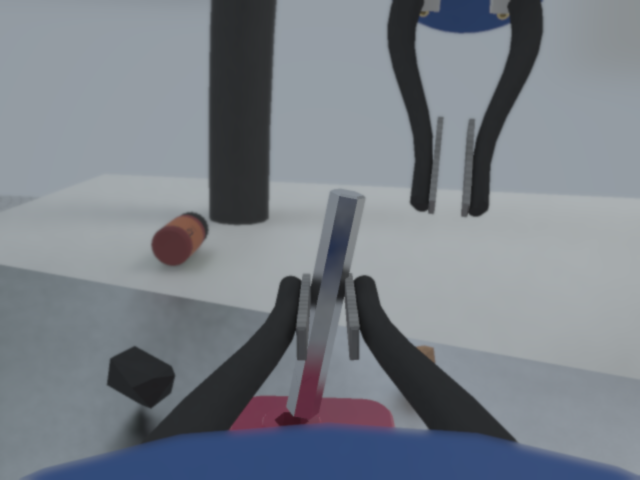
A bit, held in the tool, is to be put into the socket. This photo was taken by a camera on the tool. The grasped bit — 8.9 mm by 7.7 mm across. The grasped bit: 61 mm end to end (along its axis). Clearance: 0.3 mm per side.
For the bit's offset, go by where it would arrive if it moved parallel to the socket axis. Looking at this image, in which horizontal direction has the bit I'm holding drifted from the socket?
To the right.

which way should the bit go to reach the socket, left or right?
left

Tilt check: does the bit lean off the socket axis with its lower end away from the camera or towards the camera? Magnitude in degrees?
0°

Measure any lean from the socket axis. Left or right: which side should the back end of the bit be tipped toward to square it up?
Left

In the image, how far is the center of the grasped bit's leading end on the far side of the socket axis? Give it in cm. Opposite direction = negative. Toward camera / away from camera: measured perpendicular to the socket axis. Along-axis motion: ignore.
-0.26

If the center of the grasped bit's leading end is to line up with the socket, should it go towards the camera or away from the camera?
away

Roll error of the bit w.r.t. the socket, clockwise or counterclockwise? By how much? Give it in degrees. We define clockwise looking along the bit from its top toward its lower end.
0°

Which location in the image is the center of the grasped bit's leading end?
(302, 411)

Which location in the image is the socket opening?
(291, 420)

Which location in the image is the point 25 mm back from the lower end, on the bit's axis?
(320, 326)

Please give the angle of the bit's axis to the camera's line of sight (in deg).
59

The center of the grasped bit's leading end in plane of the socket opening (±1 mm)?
no

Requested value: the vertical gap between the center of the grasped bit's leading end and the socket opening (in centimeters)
0.44

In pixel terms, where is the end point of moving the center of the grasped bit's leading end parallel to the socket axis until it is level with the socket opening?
(301, 426)
